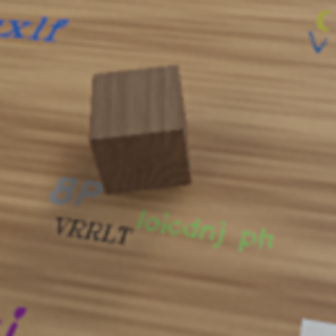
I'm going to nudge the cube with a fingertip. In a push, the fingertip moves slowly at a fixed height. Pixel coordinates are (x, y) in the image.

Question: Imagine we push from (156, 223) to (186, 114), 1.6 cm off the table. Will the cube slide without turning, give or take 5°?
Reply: No.
